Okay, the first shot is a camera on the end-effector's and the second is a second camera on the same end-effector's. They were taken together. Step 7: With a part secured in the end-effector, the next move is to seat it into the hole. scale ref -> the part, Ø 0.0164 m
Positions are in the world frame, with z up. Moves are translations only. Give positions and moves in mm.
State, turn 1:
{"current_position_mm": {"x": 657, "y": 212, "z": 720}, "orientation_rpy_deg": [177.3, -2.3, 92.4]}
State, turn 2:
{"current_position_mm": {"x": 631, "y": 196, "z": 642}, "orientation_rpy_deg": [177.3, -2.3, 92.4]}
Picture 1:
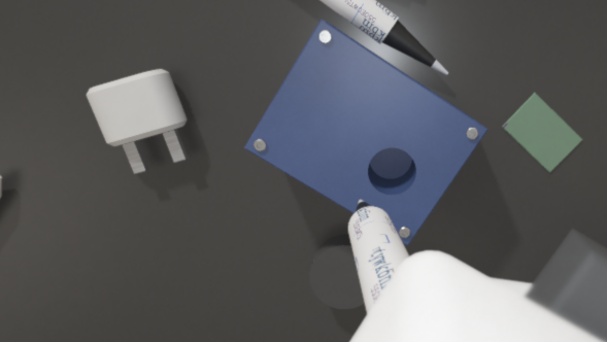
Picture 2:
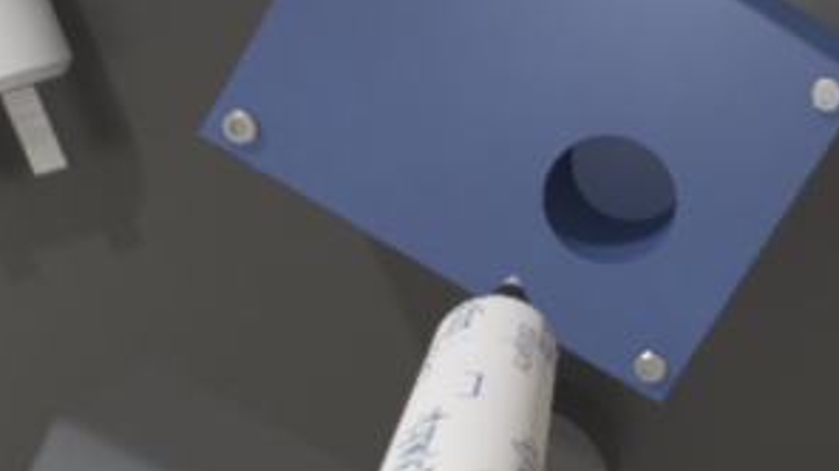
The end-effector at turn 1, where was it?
{"x": 657, "y": 212, "z": 720}
